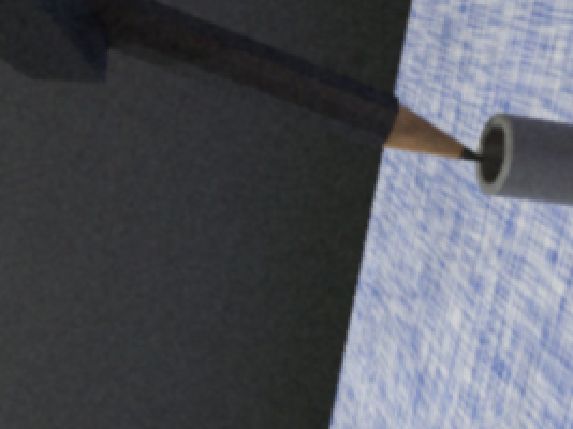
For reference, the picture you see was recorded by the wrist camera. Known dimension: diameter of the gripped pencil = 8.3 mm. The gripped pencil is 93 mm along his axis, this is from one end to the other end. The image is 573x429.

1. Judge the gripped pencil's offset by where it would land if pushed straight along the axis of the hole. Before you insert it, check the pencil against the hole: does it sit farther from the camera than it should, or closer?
Farther
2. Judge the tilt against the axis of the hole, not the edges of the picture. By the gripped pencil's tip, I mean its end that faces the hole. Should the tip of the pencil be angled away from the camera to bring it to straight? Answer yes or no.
yes
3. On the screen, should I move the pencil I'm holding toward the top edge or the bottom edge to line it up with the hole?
top
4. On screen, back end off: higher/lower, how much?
Higher, 12°
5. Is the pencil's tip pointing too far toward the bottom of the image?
Yes
